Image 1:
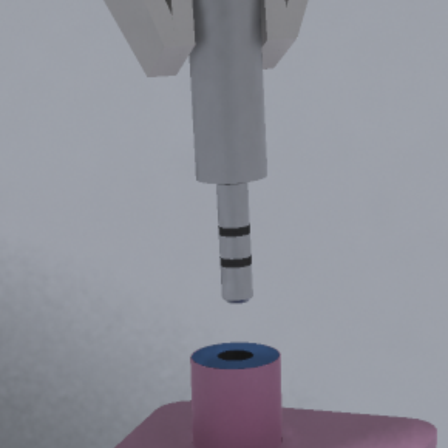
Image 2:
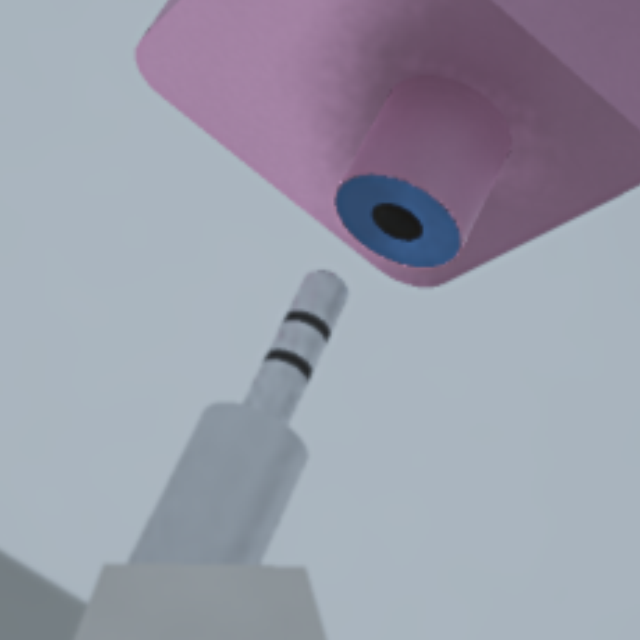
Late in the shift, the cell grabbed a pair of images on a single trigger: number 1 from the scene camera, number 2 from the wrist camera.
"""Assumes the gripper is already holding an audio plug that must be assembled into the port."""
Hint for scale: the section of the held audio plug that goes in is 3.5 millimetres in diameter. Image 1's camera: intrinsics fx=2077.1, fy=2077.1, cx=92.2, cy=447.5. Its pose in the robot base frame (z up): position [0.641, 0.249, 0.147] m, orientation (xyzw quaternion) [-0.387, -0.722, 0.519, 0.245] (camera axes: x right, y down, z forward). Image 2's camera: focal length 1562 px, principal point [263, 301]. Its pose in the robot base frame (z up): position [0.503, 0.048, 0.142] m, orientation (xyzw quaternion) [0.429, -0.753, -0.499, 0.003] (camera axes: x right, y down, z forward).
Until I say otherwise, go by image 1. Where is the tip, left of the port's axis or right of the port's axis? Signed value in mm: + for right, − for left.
0

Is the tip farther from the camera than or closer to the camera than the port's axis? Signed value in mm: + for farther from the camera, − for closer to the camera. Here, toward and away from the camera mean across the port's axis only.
-2

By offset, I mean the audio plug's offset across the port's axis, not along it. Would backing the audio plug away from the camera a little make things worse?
No

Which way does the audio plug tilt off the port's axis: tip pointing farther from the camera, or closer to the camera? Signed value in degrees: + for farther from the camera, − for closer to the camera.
-2

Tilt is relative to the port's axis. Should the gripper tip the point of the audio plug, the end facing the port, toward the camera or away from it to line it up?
Away from it

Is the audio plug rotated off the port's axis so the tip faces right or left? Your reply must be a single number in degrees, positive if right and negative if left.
1
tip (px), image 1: [237, 301]
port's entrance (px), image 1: [235, 355]
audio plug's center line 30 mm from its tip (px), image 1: [224, 29]
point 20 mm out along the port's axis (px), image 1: [231, 183]
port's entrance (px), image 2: [397, 221]
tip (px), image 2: [329, 281]
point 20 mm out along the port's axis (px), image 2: [285, 435]
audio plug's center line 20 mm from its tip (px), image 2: [219, 510]
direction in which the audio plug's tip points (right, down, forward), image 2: [0.38, -0.76, 0.52]
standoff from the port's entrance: 7 mm
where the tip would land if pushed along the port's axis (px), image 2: [367, 209]
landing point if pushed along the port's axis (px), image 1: [239, 362]
